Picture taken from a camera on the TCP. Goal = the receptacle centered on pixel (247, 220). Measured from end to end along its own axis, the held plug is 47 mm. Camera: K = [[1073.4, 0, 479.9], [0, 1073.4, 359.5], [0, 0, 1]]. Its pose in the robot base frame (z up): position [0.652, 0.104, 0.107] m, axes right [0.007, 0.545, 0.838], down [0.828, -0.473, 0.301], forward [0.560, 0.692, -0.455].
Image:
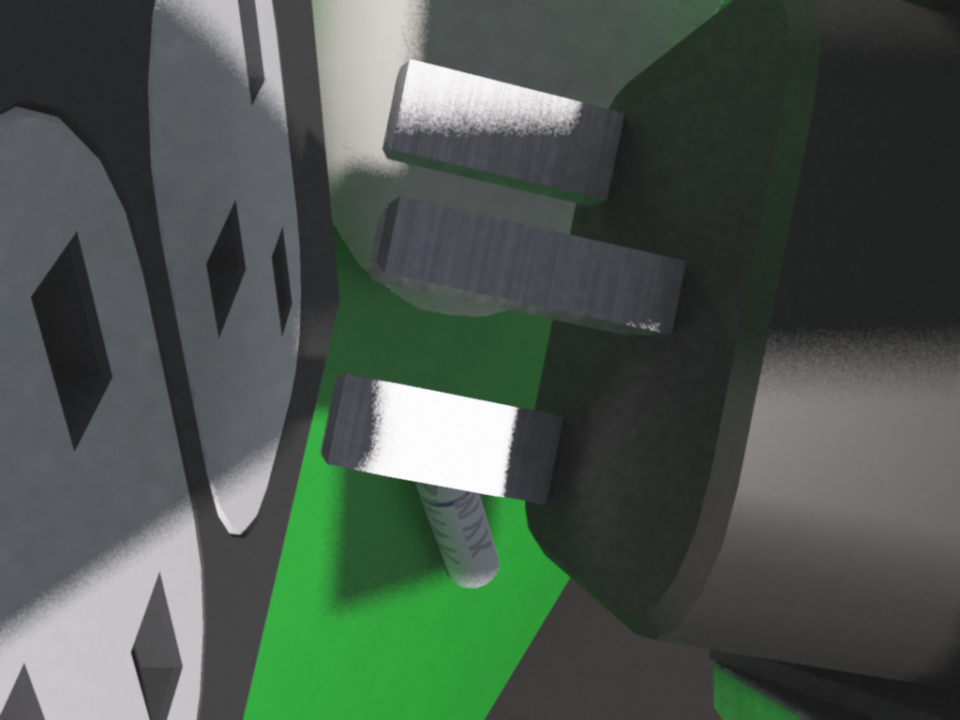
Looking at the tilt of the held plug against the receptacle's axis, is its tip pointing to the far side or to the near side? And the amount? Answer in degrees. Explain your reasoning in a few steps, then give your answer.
If it were straight, the held plug would be seen about 83° from end-on
It's seen about 93° from end-on
Its back end leans 93 - 83 = 10° to the far side, so its tip points to the near side
Final answer: Near side, 10 degrees

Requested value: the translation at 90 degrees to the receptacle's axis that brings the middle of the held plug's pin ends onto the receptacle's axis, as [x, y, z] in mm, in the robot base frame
[6.7, 14.8, -9.4]

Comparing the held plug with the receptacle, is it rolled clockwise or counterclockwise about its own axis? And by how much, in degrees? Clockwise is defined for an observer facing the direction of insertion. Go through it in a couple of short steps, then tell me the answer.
Across its tip, its midline runs from [322, 477] to [414, 25]
Matched to the receptacle, that would run from [327, 427] to [420, 27]
So it's rolled about 34° clockwise
Final answer: Clockwise, 34 degrees

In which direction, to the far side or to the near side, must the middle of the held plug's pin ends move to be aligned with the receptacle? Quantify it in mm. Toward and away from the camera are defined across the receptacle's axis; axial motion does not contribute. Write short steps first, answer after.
Tip at [368, 250], receptacle at [247, 220]
Gap along the axis ≈ 11.7 mm
Pushed straight in, it lands at [179, 251]
Its miss has a component of 68.0 px to the near side
Scale that way ≈ 3.66 px/mm
Offset = 68.0 / 3.66 = 18.6 mm
Final answer: Far side, 18.6 mm

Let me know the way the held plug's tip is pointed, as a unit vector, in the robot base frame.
[-0.26, -0.55, -0.79]

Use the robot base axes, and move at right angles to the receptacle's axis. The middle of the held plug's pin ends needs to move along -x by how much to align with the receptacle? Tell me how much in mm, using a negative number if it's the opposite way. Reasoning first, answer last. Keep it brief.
Move toward the bottom of the picture ≈ -2.1 mm, along [0.89, -0.39, 0.25]
Move to the far side ≈ 18.6 mm, along [0.46, 0.75, -0.48]
x: -2.1 × 0.89 + 18.6 × 0.46 = 6.7 mm
Final answer: -6.7
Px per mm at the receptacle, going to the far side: 2.9
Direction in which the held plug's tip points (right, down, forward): [-0.97, -0.20, -0.17]
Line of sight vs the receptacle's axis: 77 degrees
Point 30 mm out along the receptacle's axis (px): [629, 219]
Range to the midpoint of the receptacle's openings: 8.7 cm
